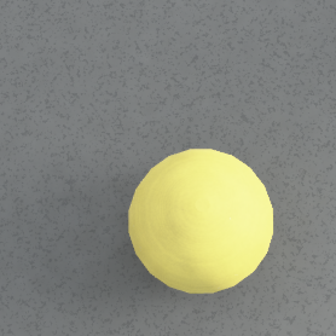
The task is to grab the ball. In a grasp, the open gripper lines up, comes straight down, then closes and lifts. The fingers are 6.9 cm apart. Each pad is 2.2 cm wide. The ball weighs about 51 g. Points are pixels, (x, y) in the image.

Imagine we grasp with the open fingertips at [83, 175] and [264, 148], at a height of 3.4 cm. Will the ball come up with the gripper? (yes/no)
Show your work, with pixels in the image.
Way in: clear.
The fingers overlap it by 1.8 cm from their tips.
They meet a corner or a slope.
That's too steep for friction to hold.
Answer: no
